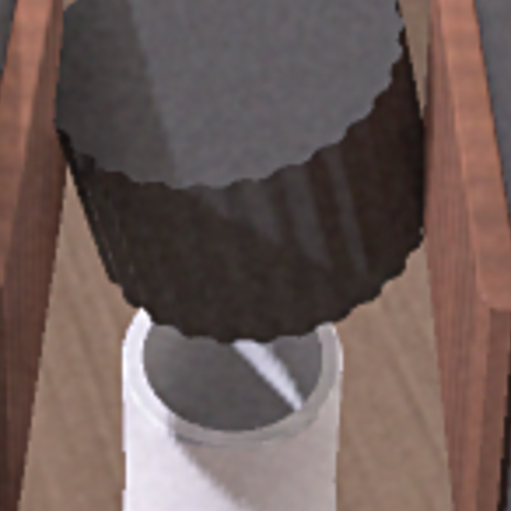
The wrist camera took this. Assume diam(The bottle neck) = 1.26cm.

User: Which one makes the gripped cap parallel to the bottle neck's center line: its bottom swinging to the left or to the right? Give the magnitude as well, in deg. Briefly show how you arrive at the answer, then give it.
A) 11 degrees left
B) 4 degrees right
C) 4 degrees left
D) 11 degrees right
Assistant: Bottom at (263, 201)
10 mm back along its center line: (229, 74)
If it were straight, that would be at (267, 71)
The difference has a component of 37.9 px to the left
At about 19.79 px/mm, that's 37.9 / 19.79 = 1.9 mm
Its top leans asin(1.9 / 10) = 11° that way, so its bottom points to the right
So: A
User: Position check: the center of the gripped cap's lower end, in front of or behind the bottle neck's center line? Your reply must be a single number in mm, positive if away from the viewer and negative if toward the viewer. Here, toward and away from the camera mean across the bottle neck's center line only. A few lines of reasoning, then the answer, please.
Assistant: Bottom at (263, 201), bottle neck at (232, 354)
Gap along the axis ≈ 13.0 mm
Pushed straight on, it lands at (259, 351)
Its miss has a component of 4.0 px away from the viewer
Scale that way ≈ 14.48 px/mm
Offset = 4.0 / 14.48 = 0.3 mm
So: 0.3
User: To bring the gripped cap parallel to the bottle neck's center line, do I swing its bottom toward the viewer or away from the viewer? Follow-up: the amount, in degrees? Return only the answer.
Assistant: 1 degree toward
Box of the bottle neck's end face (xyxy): [122, 267, 342, 449]
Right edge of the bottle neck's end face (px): (342, 357)
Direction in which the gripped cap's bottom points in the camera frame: [0.18, 0.75, 0.63]
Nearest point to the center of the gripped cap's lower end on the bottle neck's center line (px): (234, 205)
